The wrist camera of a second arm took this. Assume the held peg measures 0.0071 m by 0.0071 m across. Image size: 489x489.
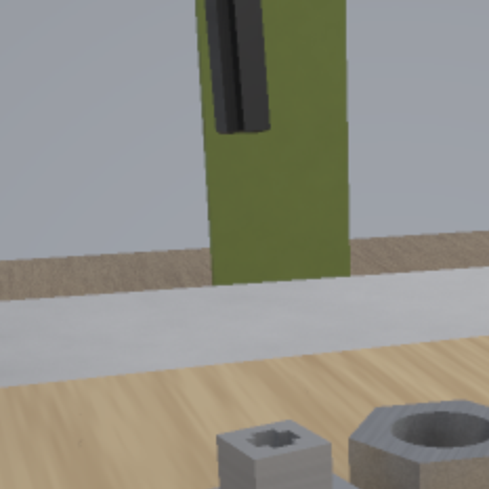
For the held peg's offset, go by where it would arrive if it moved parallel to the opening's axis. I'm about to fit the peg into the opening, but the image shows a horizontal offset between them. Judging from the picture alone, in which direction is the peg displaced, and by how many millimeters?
Left, 2 mm.
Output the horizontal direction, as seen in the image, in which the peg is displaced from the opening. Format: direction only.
left
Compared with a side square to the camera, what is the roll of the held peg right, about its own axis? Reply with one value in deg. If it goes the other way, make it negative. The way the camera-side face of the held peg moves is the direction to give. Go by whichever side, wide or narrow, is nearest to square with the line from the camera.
28
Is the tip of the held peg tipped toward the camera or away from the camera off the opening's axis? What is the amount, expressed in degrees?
3 degrees toward
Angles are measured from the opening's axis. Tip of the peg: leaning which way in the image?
Right
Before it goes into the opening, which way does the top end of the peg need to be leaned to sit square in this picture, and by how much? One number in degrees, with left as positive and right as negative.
-2°
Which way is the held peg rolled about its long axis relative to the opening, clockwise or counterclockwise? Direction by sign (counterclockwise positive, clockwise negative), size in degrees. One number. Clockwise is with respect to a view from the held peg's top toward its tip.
2
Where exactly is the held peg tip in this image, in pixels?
(243, 132)
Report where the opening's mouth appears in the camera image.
(273, 438)
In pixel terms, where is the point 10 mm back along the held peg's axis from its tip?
(237, 58)
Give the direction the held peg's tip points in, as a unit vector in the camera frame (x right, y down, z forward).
[0.04, 0.94, 0.34]
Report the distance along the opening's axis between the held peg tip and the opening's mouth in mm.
48 mm
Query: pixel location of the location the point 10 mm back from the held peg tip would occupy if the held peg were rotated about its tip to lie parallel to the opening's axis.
(239, 58)
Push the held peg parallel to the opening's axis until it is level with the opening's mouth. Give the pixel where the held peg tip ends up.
(258, 444)
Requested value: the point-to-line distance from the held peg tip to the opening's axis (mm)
3
